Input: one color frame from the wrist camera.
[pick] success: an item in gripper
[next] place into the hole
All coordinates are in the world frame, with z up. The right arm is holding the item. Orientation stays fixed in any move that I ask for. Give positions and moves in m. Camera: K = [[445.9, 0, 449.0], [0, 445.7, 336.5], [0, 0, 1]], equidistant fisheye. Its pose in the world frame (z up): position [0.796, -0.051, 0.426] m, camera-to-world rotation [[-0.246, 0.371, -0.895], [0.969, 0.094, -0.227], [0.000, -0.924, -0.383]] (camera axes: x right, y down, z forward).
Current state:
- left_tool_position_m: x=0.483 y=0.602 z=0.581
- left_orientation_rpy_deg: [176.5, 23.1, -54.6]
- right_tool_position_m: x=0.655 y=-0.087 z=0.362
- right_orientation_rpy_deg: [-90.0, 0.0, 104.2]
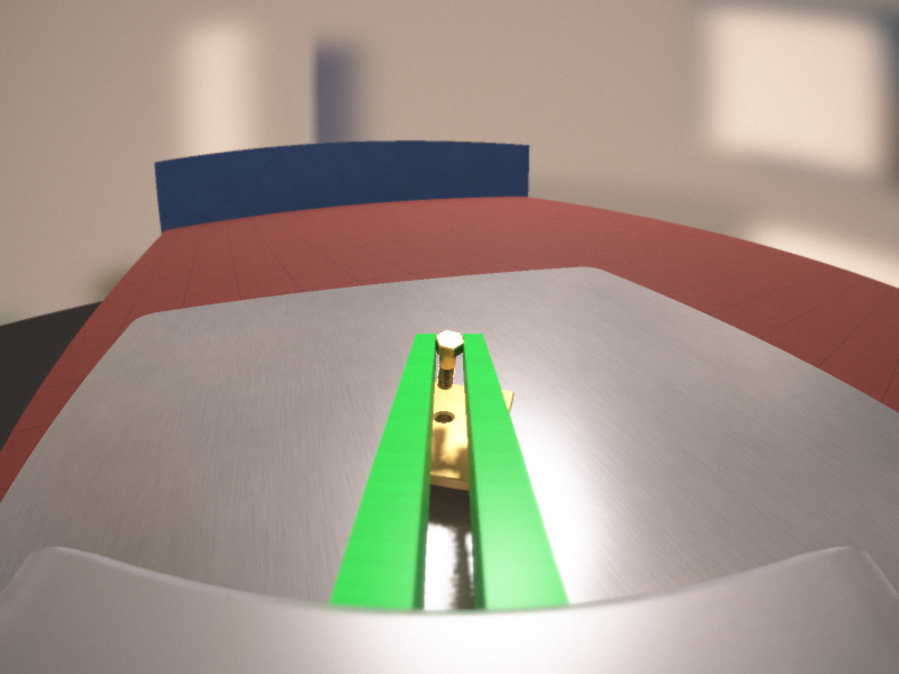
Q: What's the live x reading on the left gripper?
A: 0.483 m
